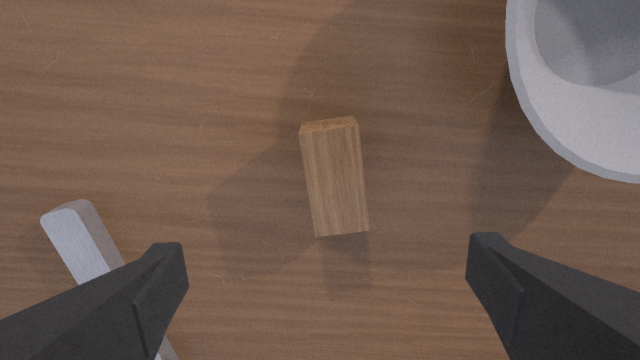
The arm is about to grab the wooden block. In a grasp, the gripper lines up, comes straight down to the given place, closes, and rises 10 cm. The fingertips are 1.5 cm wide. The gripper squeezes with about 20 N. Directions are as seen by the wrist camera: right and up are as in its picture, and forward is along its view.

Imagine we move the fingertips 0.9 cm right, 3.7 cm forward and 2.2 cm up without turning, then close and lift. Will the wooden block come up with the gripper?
No

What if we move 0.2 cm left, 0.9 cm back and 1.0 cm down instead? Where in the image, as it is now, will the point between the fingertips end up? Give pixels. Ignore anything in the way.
[321, 301]

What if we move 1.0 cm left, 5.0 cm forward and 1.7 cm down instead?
[302, 273]
